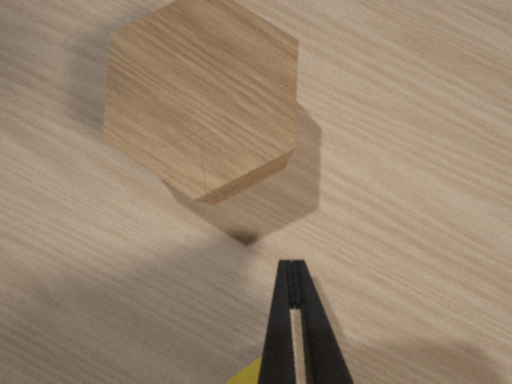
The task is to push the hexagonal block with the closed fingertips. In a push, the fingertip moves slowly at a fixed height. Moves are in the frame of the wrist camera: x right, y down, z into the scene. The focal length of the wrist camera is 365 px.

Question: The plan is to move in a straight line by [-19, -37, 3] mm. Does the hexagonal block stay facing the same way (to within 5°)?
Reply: Yes

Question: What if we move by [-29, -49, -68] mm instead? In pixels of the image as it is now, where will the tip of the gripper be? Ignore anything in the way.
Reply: [151, 36]
